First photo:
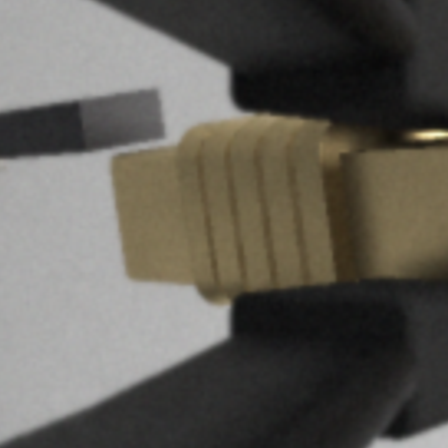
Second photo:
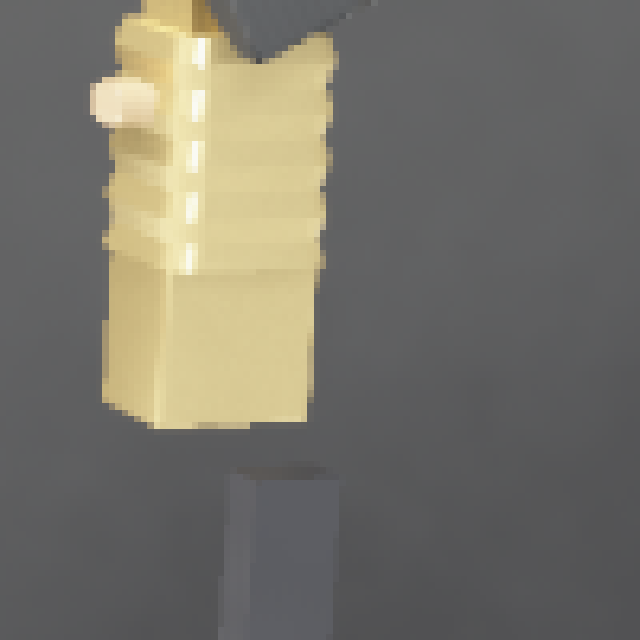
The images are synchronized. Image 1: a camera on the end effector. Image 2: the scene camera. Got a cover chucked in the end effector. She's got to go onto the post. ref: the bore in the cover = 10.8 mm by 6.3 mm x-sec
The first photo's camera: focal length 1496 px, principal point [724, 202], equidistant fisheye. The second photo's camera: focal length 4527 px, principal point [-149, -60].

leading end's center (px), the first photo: [187, 205]
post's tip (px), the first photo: [123, 119]
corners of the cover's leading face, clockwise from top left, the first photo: [107, 155], [247, 132], [264, 252], [126, 282]
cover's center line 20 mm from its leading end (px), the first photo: [279, 204]
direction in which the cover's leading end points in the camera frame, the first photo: [-0.76, 0.01, 0.65]
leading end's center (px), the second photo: [204, 410]
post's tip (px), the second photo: [285, 472]
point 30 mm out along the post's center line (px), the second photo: [302, 199]
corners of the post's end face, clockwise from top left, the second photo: [229, 468], [313, 463], [341, 476], [256, 481]
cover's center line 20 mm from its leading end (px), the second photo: [214, 231]
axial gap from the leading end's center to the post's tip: 4.6 mm
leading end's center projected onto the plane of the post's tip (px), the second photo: [202, 451]
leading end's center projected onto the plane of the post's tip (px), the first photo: [169, 205]
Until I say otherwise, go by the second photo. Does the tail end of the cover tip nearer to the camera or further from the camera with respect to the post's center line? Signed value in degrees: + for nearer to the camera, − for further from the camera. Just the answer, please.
0
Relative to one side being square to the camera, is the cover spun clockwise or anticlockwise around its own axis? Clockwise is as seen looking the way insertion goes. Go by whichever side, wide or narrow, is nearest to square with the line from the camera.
anticlockwise
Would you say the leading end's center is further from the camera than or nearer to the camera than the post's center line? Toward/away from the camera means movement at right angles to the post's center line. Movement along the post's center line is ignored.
further
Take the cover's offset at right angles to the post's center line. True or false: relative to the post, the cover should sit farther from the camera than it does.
False
